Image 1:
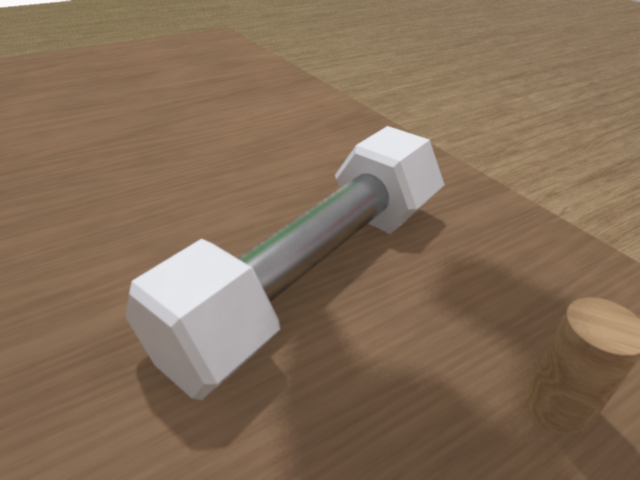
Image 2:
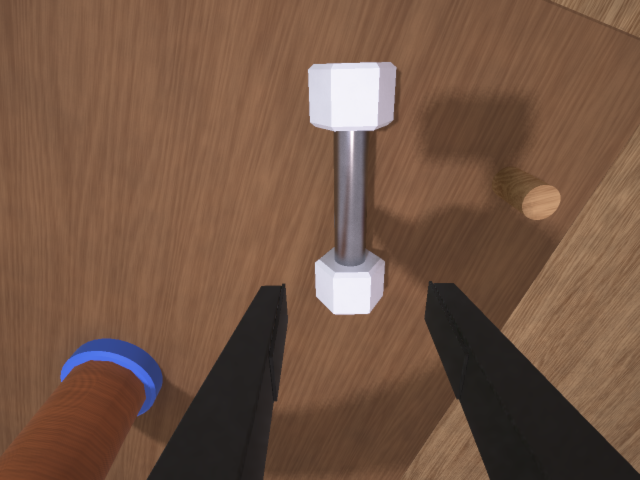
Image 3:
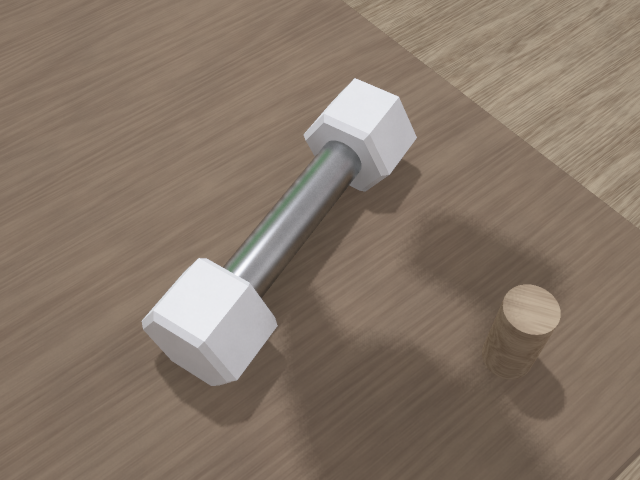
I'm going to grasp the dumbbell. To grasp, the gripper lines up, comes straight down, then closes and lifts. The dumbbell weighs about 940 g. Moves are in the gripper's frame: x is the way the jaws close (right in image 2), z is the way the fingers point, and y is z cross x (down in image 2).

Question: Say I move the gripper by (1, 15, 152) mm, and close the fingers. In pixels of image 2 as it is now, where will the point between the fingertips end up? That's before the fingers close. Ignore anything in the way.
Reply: (340, 197)

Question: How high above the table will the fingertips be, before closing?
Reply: 20 mm

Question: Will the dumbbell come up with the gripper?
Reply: Yes.
